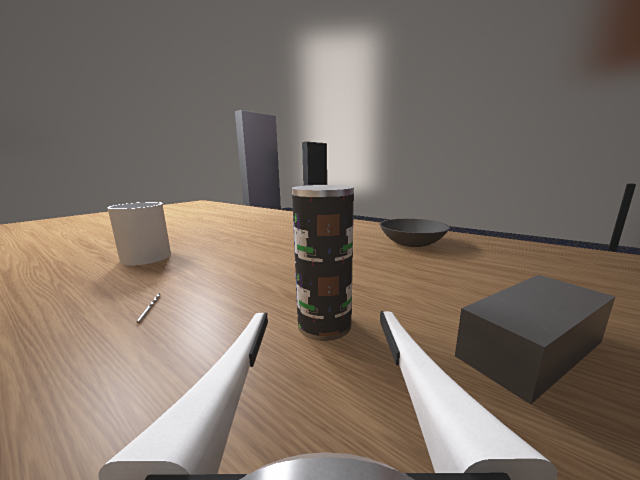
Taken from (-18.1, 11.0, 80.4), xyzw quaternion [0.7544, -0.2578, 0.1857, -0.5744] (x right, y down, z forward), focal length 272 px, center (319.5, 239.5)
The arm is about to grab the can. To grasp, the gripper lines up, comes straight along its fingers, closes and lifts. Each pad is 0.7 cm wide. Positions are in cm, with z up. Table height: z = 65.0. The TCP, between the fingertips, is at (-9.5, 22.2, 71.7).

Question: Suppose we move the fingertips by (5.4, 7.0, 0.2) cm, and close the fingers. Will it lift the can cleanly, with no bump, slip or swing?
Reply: Yes.

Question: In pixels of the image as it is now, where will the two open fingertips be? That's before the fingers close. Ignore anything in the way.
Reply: (286, 262) and (360, 261)

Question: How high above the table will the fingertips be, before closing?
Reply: 6.9 cm

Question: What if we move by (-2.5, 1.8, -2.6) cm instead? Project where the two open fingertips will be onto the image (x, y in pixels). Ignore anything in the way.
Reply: (219, 357) and (327, 356)

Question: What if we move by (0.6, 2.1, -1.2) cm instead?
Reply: (263, 316) and (361, 315)
